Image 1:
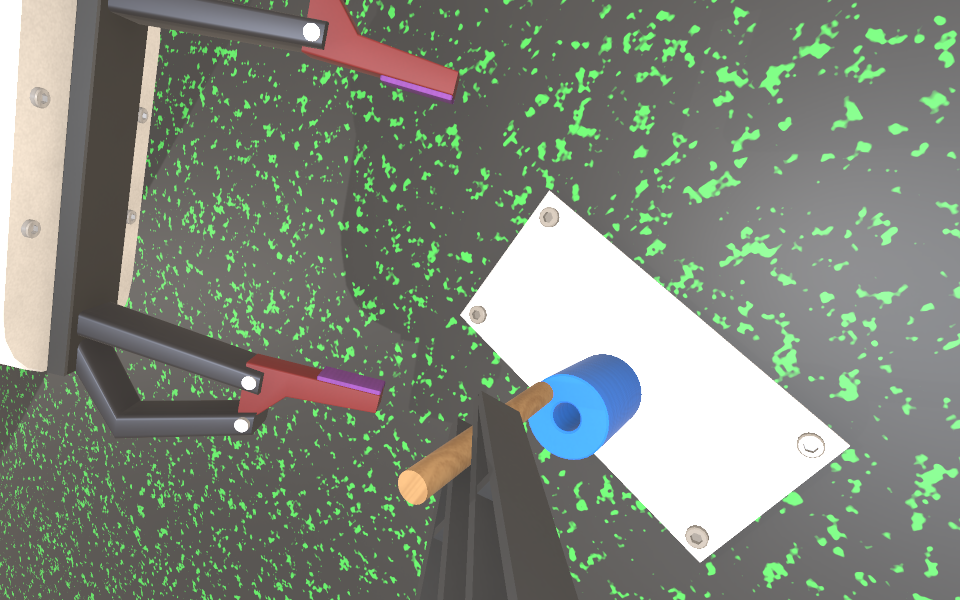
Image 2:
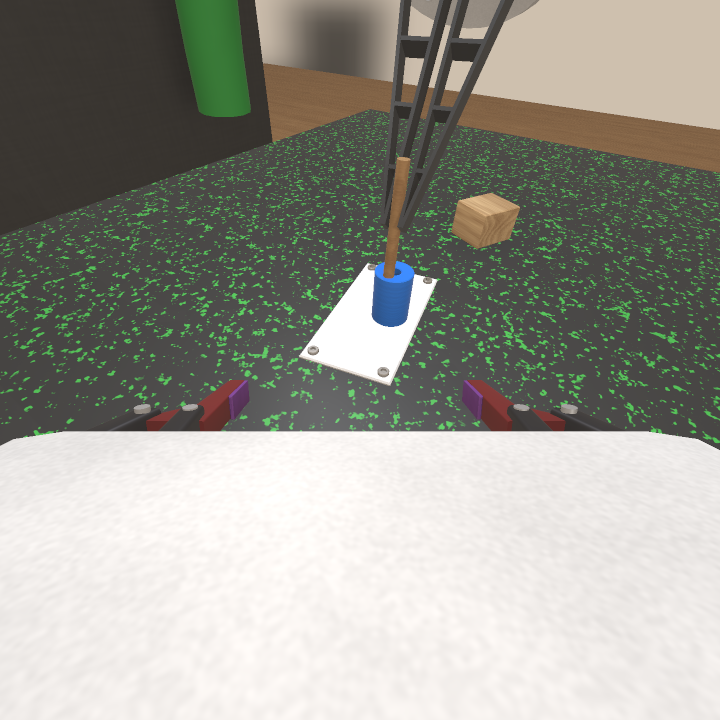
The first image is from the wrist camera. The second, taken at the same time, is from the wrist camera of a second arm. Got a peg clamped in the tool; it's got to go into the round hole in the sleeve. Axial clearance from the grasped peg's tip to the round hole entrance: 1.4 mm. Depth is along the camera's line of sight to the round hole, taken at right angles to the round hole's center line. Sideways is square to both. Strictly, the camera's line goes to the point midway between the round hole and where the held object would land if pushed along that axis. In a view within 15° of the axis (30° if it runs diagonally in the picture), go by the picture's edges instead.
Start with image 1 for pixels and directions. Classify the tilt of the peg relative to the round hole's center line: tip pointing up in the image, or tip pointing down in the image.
Up
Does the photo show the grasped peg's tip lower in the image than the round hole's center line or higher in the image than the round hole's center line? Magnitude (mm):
Higher, 8 mm
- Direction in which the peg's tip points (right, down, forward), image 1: [0.47, -0.14, 0.87]
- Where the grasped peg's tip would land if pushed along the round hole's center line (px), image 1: (545, 391)
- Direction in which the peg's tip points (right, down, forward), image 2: [-0.06, 0.72, 0.69]
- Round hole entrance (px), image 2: (394, 271)
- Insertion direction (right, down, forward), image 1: [0.51, -0.09, 0.86]
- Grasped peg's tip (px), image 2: (388, 275)
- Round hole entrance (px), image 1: (565, 417)
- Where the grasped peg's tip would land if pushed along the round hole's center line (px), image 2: (388, 278)
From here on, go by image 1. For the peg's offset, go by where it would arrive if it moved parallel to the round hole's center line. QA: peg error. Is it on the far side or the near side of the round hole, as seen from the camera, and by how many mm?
Far side, 1 mm
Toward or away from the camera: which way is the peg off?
Away from the camera
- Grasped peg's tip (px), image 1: (542, 392)
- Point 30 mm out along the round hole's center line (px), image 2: (401, 213)
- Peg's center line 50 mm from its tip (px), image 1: (420, 481)
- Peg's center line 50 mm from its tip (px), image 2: (403, 165)
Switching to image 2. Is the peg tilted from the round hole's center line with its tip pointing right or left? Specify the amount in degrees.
Left, 1°
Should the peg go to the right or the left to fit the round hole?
It should go to the right.
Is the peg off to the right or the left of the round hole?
It's off to the left.
